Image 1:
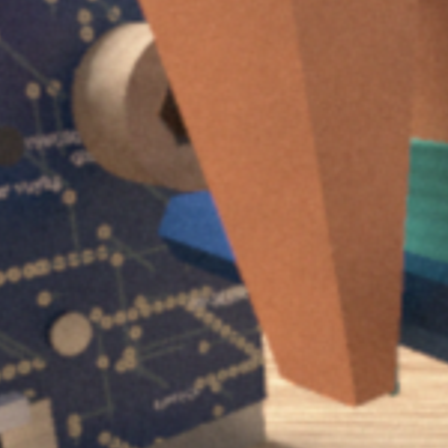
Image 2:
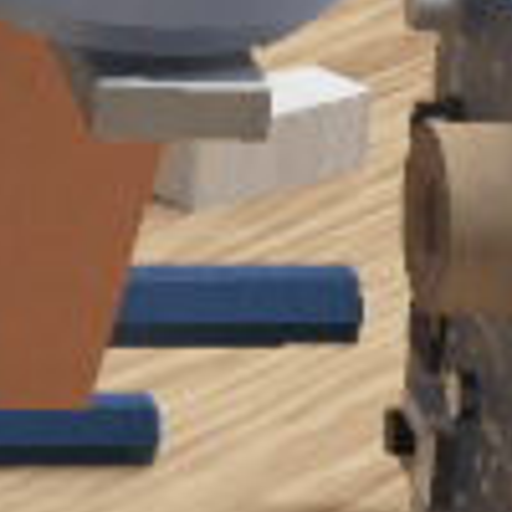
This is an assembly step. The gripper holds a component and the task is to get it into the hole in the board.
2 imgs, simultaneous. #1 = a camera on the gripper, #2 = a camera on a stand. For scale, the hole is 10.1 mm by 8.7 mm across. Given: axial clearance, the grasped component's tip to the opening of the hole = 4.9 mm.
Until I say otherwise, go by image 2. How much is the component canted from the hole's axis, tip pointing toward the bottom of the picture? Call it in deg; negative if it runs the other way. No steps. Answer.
-1
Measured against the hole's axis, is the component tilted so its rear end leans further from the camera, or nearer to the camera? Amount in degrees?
2° further
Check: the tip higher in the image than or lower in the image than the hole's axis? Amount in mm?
9.5 mm lower
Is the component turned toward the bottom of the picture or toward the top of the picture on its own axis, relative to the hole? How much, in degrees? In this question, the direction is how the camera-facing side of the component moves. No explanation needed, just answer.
0°
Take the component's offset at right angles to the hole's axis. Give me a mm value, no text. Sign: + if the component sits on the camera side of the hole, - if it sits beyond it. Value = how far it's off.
-10.9
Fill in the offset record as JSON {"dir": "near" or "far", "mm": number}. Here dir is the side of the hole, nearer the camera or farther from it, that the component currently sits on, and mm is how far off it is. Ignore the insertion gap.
{"dir": "far", "mm": 10.9}
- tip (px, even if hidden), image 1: [187, 225]
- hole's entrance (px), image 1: [196, 109]
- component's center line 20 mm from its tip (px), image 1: [289, 259]
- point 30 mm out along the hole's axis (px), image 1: [361, 129]
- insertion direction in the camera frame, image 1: [-0.73, -0.20, 0.66]
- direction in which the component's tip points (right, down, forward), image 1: [-0.70, -0.25, 0.66]
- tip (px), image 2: [356, 304]
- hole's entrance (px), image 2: [425, 217]
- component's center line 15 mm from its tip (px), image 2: [220, 305]
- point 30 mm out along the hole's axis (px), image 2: [151, 212]
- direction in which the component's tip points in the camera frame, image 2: [1.00, 0.00, 0.03]
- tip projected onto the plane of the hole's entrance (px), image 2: [400, 305]
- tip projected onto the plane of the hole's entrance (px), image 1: [164, 219]
